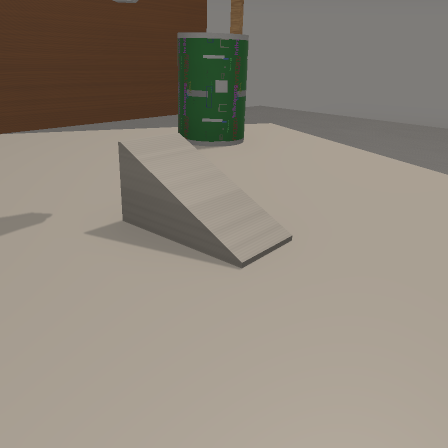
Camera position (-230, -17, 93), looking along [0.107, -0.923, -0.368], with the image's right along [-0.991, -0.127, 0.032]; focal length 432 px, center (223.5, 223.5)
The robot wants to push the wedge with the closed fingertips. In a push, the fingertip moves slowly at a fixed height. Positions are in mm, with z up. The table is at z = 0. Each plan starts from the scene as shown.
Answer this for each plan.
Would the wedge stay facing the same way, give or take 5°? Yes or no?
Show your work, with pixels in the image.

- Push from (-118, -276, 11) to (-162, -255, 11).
Center of mass: (187, 198)
Path: (99, 182) to (157, 197)
Looking along the push, its line passes 1 mm left of the center of mass.
That leaves almost no lever to turn it.
Answer: Yes

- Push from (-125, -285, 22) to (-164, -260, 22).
Center of mass: (187, 198)
Path: (114, 164) to (163, 178)
Looking along the push, its line passes 4 mm left of the center of mass.
That leaves almost no lever to turn it.
Answer: Yes

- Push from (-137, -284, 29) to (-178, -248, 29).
Center of mass: (187, 198)
Path: (131, 154) to (182, 172)
Looking along the push, its line passes 1 mm left of the center of mass.
That leaves almost no lever to turn it.
Answer: Yes

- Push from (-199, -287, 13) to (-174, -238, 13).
Center of mass: (187, 198)
Path: (225, 183) to (170, 205)
Looking along the push, its line passes 5 mm right of the center of mass.
Pushing on the right turns it counterclockwise.
Answer: No

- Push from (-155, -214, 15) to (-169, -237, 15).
Center of mass: (187, 198)
Path: (121, 214) to (161, 202)
Looking along the push, its line passes 8 mm left of the center of mass.
Pushing on the left turns it clockwise.
Answer: No

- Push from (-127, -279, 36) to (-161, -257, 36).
Center of mass: (187, 198)
Path: (112, 145) to (155, 155)
The line of the push goes through the center of mass.
That leaves almost no lever to turn it.
Answer: Yes
